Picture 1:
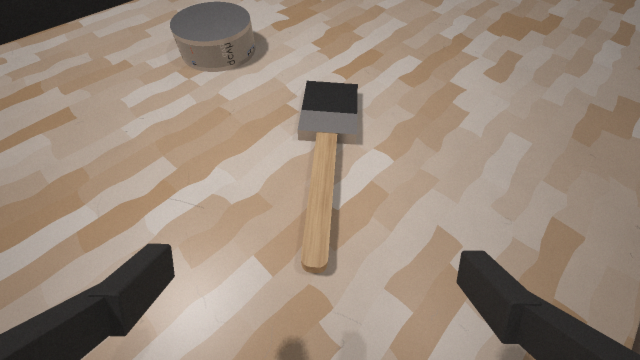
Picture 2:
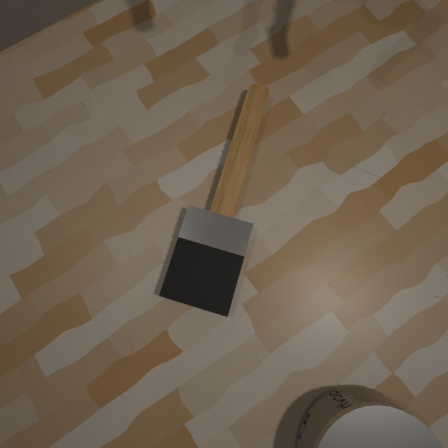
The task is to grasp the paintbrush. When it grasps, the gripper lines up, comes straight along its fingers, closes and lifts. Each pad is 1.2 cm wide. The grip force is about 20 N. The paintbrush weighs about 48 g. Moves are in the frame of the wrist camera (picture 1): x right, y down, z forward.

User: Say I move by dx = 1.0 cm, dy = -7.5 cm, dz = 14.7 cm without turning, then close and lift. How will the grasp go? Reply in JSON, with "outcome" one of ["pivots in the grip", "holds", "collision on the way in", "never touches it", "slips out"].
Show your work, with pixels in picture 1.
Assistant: Open fingertips: (269, 129) and (390, 132)
Their height above the table: 1.2 cm
Way in: clear.
The fingers overlap it by 0.7 cm from their tips.
Width at the pads: 5.1 cm
Once gripped, the pads press on it head-on.
Weight: about 48 g
Center of mass: (326, 138)
The pads can hold that.
Answer: {"outcome": "holds"}
